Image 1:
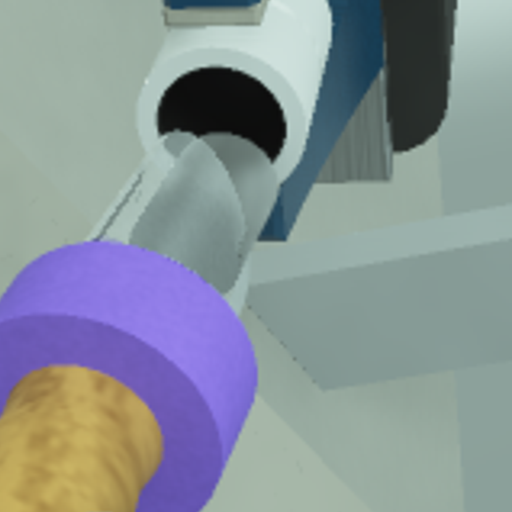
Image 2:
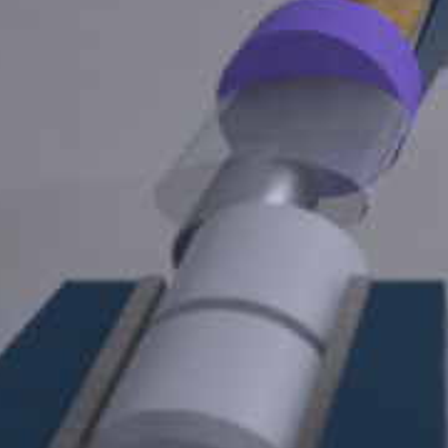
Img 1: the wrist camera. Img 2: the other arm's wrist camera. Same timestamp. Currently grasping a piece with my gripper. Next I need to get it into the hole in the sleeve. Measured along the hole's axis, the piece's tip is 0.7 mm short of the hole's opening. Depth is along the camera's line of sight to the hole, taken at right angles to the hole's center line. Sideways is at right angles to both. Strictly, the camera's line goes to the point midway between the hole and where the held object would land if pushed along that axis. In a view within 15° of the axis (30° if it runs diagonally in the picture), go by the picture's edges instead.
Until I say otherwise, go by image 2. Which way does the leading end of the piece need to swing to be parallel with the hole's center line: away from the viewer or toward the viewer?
away
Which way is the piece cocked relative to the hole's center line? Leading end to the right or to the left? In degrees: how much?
left, 3°
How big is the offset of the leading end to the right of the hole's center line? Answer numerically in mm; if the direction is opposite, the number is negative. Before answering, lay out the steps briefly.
Leading end at (224, 264), hole at (279, 271)
Gap along the axis ≈ 0.7 mm
Pushed straight in, it lands at (222, 270)
Its miss has a component of 53.8 px to the left
Scale that way ≈ 11.32 px/mm
Offset = 53.8 / 11.32 = 4.8 mm
Answer: -4.8
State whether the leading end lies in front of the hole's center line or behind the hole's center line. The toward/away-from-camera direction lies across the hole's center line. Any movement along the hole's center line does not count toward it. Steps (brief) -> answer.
Image 2: leading end at (224, 264), hole at (279, 271)
Image 1: leading end at (228, 177), hole at (221, 125)
Let g be the gap along the axis, d the offset away from image 2's camera, and s the offset to the right in image 2
s ≈ -4.7 mm
In image 2 it looks -1.0 mm out along the axis: 0.72 g - 0.69 d - 0.02 s = -1.0
In image 1 it looks 4.5 mm out along the axis: 0.51 g + 0.68 d - 0.54 s = 4.5
Solving: g = 0.7 mm, d = 2.3 mm
Answer: behind
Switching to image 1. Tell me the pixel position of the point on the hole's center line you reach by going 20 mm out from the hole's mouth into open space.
(180, 240)
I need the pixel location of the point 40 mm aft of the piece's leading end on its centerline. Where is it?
(72, 451)
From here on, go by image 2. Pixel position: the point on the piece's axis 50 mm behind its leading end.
(357, 36)
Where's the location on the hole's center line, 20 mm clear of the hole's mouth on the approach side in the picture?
(332, 139)
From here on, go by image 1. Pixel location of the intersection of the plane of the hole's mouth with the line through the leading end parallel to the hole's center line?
(229, 173)
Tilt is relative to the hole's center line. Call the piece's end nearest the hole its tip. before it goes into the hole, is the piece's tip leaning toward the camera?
yes
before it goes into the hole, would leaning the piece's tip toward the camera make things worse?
yes
